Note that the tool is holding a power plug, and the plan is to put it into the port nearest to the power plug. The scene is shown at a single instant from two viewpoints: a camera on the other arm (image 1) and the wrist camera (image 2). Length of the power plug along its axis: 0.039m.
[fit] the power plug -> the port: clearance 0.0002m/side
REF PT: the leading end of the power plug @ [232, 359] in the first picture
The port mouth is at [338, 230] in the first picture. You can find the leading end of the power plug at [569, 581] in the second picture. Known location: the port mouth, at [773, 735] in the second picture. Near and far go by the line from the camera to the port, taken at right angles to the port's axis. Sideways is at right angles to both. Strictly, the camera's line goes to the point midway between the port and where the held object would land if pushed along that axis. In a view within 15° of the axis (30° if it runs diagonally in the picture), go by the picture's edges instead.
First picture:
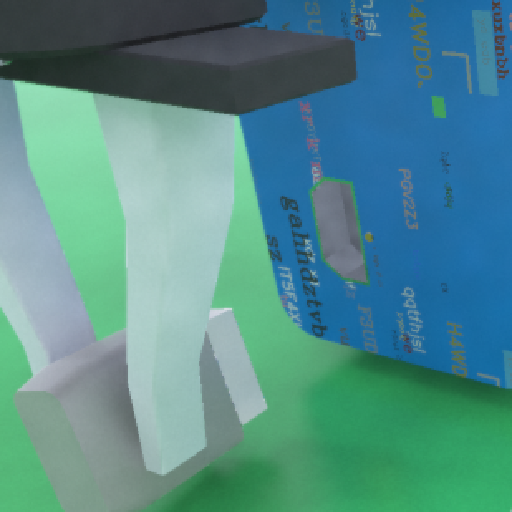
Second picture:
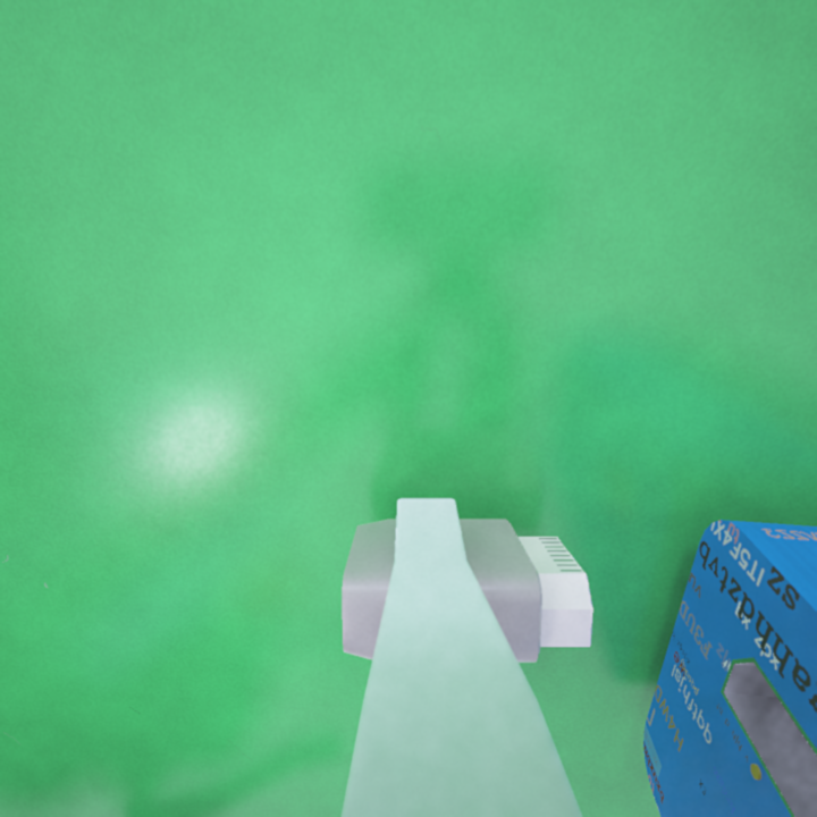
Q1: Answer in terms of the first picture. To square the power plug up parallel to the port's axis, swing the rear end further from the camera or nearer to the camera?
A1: further
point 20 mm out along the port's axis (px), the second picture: [634, 721]

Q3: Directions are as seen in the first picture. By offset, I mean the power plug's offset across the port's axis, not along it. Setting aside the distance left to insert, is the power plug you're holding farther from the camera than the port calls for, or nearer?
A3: Farther

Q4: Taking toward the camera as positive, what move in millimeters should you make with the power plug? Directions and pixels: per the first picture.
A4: 18 mm
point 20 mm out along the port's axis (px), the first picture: [271, 270]
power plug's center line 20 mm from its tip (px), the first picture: [153, 404]

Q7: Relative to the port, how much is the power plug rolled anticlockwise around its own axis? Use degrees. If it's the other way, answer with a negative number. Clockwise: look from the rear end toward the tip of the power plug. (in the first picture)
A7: +14

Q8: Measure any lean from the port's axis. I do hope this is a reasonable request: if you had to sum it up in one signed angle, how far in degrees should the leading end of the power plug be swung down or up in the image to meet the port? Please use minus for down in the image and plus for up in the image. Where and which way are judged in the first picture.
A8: +3°

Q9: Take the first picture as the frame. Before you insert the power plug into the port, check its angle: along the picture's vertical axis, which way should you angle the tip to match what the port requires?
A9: Up
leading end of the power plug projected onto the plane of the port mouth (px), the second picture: [724, 594]
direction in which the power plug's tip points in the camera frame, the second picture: [1.00, 0.00, 0.00]
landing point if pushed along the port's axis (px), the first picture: [319, 300]
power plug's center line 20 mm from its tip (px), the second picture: [459, 581]

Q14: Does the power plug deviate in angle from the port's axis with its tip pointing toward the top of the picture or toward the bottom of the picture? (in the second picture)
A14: up

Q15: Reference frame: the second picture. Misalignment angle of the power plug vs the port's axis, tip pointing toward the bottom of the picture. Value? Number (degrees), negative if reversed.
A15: -5

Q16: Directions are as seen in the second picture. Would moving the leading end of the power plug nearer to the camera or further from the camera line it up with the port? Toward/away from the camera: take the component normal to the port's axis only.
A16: nearer
